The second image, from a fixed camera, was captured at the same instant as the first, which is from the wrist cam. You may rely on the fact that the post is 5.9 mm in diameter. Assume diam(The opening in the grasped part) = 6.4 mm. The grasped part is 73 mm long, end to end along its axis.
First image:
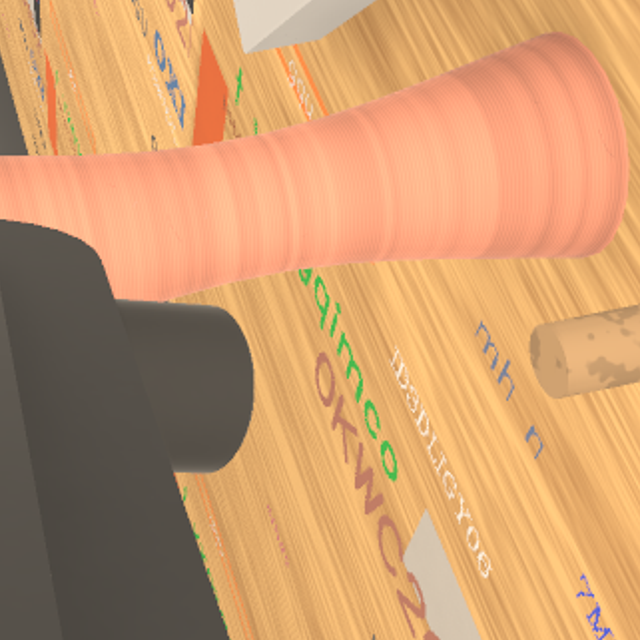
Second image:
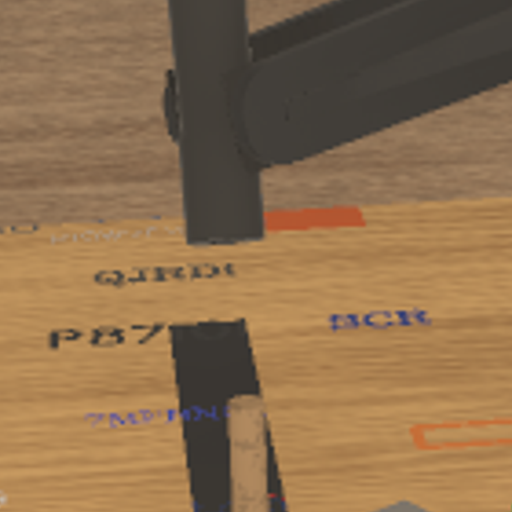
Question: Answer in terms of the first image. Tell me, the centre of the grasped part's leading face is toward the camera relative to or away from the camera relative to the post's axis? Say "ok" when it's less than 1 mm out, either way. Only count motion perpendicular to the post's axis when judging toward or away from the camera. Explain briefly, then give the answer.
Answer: The first image: leading end at (209, 389), post at (548, 361)
The second image: leading end at (226, 241), post at (246, 402)
Let g be the gap along the axis, d the offset away from the first image's camera, and s the offset downward in the first image
s ≈ -3.1 mm
In the first image it looks 23.6 mm out along the axis: 0.91 g + 0.42 d + 0.01 s = 23.6
In the second image it looks 25.7 mm out along the axis: 0.92 g - 0.36 d - 0.16 s = 25.7
Solving: g = 26.7 mm, d = -1.7 mm
So: toward
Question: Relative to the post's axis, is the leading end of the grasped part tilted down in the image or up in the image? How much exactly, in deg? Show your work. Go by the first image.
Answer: Leading end at (209, 389)
10 mm back along its center line: (91, 384)
If it were straight, that would be at (81, 414)
The difference has a component of 26.8 px up in the image
At about 13.42 px/mm, that's 26.8 / 13.42 = 2.0 mm
Its rear end leans asin(2.0 / 10) = 12° that way, so its leading end points down in the image
So: down, 12°
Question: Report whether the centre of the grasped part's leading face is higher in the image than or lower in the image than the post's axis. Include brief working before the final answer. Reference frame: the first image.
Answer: Leading end at (209, 389), post at (548, 361)
Gap along the axis ≈ 26.8 mm
Pushed straight on, it lands at (548, 320)
Its miss has a component of 39.8 px up in the image
Scale that way ≈ 12.98 px/mm
Offset = 39.8 / 12.98 = 3.1 mm
So: higher
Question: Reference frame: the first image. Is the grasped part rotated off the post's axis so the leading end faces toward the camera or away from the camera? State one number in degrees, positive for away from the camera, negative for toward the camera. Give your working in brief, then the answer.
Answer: If it were straight, the grasped part would be seen about 78° from end-on
It's seen about 58° from end-on
Its rear end leans 78 - 58 = 20° toward the camera, so its leading end points away from the camera
So: 20
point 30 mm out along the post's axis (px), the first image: (173, 437)
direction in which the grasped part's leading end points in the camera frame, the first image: [0.93, 0.05, 0.37]
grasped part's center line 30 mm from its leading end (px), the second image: (211, 54)
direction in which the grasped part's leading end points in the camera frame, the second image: [0.08, 1.00, -0.02]
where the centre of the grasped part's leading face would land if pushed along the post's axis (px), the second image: (232, 396)
